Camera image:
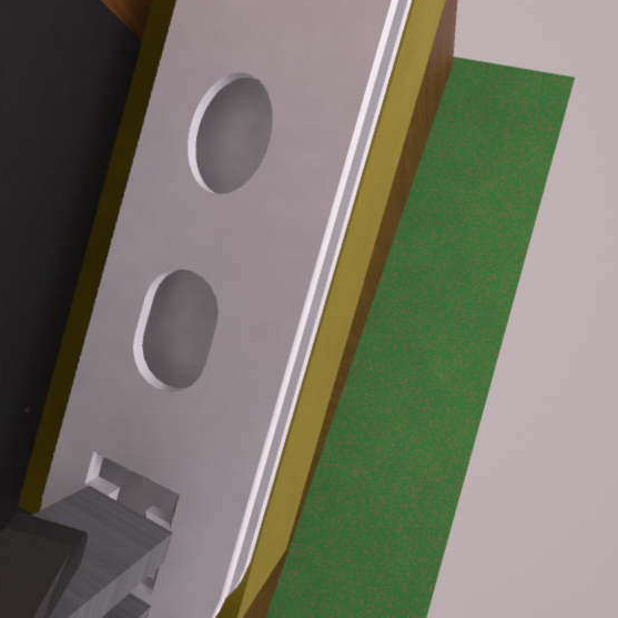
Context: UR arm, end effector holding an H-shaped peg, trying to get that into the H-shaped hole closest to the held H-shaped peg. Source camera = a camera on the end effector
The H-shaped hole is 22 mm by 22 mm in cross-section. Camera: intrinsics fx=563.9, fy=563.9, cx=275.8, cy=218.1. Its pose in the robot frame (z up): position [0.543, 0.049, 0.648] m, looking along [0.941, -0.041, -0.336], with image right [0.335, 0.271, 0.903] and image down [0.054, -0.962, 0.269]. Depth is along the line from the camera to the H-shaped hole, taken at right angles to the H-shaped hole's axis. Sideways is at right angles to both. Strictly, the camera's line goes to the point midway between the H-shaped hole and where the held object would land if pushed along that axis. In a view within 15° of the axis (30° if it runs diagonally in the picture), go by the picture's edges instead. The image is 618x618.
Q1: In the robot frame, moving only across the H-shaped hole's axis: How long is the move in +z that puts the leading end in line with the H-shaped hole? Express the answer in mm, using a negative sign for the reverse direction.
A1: -4.9
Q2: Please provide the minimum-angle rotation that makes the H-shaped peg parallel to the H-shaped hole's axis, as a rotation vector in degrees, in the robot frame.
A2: [0, 1, 3]
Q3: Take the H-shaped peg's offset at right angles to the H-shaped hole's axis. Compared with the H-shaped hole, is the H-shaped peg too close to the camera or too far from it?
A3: Too close
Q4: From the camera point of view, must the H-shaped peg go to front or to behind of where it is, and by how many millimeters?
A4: To behind, 1.3 mm
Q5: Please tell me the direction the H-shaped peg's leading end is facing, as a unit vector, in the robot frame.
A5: [1.00, -0.04, 0.02]
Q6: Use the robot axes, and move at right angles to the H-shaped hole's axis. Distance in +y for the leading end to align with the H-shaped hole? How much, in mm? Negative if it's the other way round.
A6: 1.7
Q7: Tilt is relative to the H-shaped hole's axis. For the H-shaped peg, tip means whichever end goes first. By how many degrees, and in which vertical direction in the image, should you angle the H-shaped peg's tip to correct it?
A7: 2.6° up
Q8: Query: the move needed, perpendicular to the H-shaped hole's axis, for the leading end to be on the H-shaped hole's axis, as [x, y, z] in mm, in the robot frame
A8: [0.0, 1.7, -4.9]
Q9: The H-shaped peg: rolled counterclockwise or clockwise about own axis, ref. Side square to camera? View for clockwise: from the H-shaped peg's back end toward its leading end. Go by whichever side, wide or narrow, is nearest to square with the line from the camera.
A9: counterclockwise
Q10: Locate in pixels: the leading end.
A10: (114,558)
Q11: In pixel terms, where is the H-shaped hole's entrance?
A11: (121,521)
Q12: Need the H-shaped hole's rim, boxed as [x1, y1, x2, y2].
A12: [73, 456, 173, 589]
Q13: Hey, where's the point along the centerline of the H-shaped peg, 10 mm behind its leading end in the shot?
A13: (82,582)
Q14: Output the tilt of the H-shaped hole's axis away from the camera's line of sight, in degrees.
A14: 41.2°
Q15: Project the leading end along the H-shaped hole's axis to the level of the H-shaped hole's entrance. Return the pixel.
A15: (137,538)
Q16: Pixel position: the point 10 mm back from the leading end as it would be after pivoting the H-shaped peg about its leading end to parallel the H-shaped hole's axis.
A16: (83,585)
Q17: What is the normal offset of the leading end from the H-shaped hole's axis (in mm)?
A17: 5.2 mm
